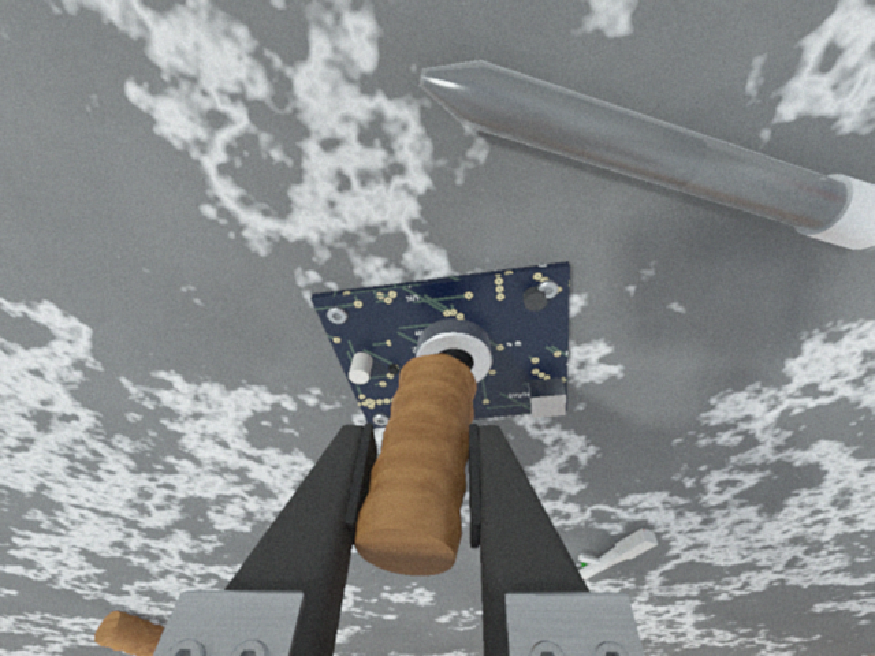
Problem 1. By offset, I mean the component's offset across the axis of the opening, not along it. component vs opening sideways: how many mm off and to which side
3.3 mm, left
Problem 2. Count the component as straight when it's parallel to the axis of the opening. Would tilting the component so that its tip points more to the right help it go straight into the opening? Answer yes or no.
no
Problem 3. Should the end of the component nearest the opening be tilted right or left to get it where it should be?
left
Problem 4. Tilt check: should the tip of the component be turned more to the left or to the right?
left
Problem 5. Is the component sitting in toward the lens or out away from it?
in
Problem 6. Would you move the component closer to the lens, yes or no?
No
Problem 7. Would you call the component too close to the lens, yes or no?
Yes
